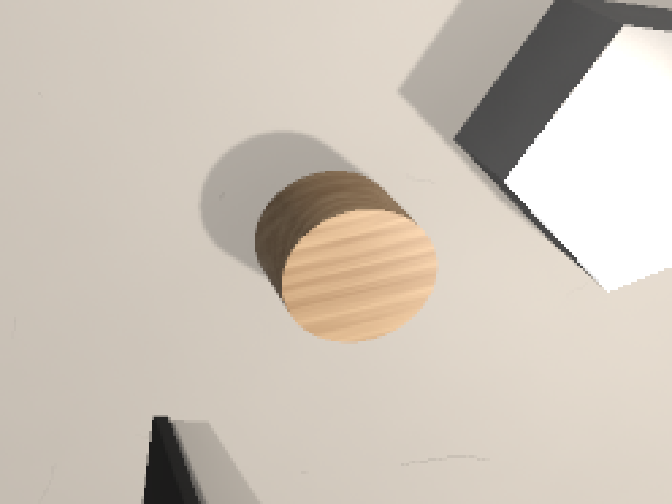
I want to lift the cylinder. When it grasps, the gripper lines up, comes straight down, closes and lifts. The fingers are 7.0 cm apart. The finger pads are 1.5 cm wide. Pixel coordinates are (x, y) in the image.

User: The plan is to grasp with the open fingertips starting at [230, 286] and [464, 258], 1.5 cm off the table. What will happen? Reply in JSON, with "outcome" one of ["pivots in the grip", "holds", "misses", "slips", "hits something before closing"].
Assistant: {"outcome": "holds"}
